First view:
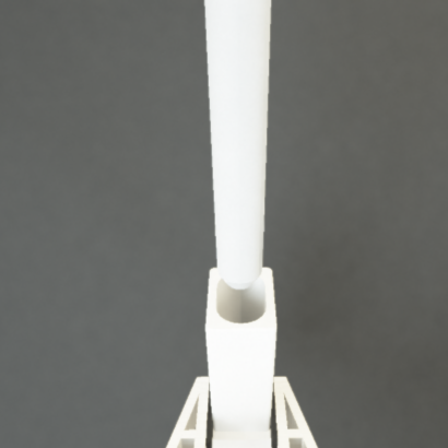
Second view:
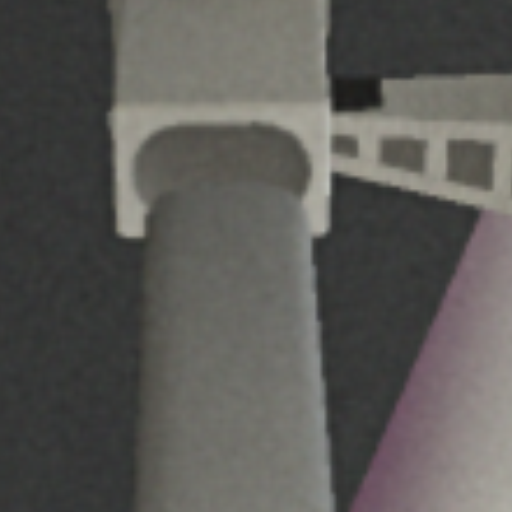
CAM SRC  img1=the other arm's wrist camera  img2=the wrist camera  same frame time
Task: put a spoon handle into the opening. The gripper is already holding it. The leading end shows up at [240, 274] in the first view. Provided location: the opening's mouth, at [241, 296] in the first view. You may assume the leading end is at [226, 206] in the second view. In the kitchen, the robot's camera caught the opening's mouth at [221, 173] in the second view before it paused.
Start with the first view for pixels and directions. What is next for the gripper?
It's lined up and straight, so slide it straight in.
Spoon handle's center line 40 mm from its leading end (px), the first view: [238, 67]
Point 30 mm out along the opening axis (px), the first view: [240, 166]
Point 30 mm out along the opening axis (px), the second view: [224, 341]
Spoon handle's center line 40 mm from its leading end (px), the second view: [231, 452]
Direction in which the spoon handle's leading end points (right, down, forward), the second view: [-0.02, -0.65, 0.76]
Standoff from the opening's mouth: 6.2 mm
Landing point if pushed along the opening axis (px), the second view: [225, 175]
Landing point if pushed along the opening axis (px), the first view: [240, 297]
